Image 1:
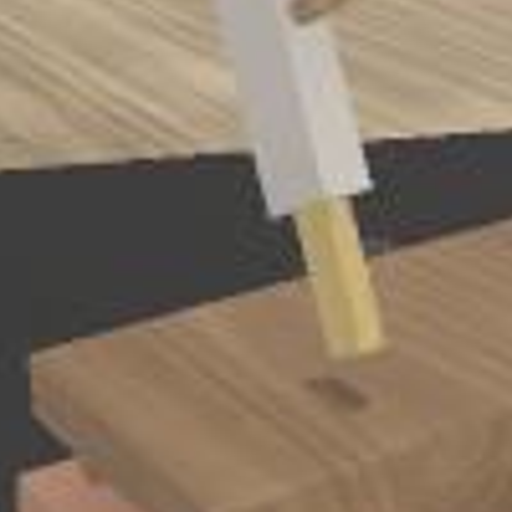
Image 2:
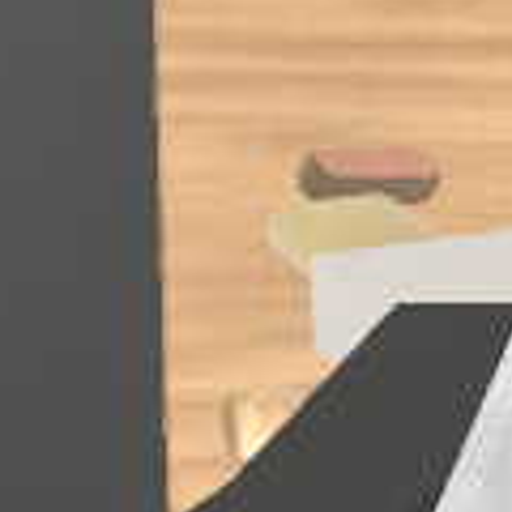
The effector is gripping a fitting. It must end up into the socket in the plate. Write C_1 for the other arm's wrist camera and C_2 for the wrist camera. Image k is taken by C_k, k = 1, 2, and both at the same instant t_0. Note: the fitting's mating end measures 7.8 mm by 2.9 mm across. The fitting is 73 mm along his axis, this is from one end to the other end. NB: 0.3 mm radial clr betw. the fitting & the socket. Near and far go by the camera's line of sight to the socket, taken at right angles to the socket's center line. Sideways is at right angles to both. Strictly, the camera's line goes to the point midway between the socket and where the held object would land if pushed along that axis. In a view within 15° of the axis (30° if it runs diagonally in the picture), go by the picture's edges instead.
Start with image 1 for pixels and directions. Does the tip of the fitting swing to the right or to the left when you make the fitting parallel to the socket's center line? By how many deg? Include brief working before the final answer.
Tip at [359, 352]
30 mm back along its center line: [277, 42]
If it were straight, that would be at [347, 40]
The difference has a component of 71.1 px to the left
At about 11.08 px/mm, that's 71.1 / 11.08 = 6.4 mm
Its tail end leans asin(6.4 / 30) = 12° that way, so its tip points to the right
So: Left, 12°
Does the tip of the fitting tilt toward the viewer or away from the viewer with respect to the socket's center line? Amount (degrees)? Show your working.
If it were straight, the fitting would be seen about 65° from end-on
It's seen about 88° from end-on
Its tail end leans 88 - 65 = 23° away from the viewer, so its tip points toward the viewer
So: Toward, 23°
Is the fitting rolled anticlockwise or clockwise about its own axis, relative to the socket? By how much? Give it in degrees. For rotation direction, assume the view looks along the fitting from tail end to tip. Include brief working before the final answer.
Across its tip, its midline runs from [346, 356] to [372, 348]
Matched to the socket, that would run from [345, 356] to [372, 348]
So it's rolled about 0°
So: 0°
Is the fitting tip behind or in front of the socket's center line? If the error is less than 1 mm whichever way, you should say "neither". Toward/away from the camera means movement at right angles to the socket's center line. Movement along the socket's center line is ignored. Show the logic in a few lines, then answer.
Image 1: tip at [359, 352], socket at [337, 393]
Image 2: tip at [332, 222], socket at [368, 176]
Let g be the gap along the axis, d the offset away from image 1's camera, and s the offset to the right in image 1
s ≈ 2.2 mm
In image 1 it looks 3.7 mm out along the axis: 0.89 g + 0.45 d = 3.7
In image 2 it looks -0.5 mm across the axis (right is positive): 1.0 d - 0.03 s = -0.5
Solving: g = 4.4 mm, d = -0.4 mm
So: neither
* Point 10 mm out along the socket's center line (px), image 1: [332, 296]
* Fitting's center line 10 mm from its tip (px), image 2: [389, 265]
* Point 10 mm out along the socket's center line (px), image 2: [344, 217]
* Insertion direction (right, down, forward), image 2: [-0.04, -0.13, 0.99]
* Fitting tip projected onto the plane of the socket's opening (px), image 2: [342, 204]
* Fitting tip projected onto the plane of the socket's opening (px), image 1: [360, 394]
